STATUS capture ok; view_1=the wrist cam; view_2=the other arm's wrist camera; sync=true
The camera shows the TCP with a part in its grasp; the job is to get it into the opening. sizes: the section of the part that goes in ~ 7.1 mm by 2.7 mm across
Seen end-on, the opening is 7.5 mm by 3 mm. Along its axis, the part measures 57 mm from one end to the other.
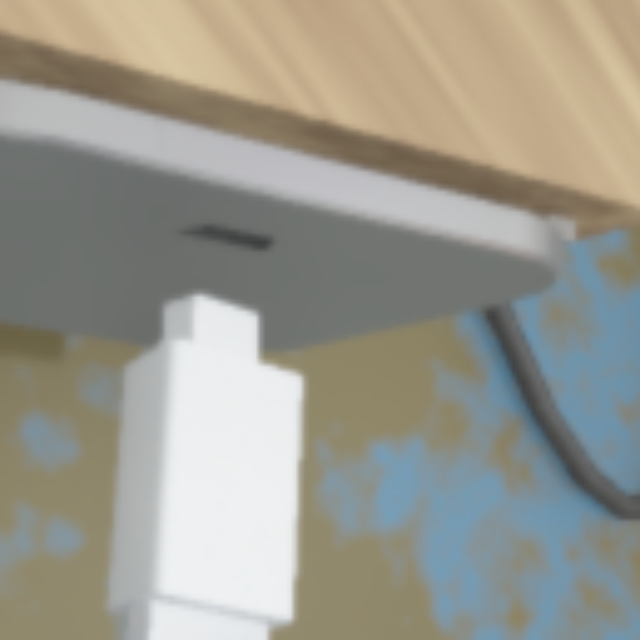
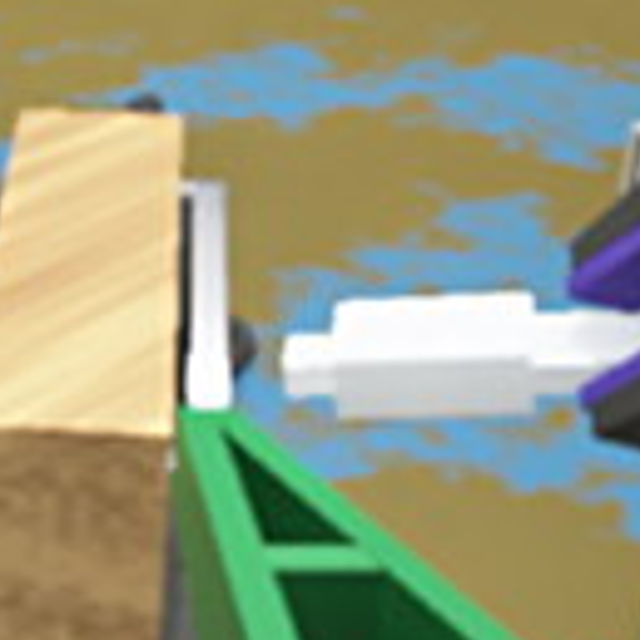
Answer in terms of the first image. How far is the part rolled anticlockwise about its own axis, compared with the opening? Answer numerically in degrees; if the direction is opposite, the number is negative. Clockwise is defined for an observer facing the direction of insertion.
+1
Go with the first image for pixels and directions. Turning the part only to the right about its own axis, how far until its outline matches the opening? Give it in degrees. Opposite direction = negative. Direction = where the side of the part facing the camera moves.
+1
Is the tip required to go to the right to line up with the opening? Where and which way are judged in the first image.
yes
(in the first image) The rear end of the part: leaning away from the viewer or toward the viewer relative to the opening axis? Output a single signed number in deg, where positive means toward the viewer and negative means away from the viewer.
+12
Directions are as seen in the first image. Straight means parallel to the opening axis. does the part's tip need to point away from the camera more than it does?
no
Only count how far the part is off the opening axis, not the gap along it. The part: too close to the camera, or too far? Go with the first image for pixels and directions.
Too close
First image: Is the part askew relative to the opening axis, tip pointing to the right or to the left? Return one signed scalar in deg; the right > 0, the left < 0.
0
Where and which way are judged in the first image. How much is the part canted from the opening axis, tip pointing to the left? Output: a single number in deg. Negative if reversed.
0
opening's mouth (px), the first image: x=231, y=237
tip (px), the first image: x=217, y=310
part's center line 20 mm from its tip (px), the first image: x=201, y=582
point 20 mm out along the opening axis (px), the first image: x=218, y=507
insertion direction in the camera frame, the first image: [0.05, -1.00, 0.06]
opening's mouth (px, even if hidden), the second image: x=219, y=371
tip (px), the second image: x=287, y=364
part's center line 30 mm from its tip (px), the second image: x=620, y=350
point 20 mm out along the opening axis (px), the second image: x=427, y=381
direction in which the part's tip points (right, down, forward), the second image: [-0.95, 0.04, 0.30]
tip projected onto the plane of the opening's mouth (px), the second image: x=221, y=361
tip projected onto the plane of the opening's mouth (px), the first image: x=221, y=223
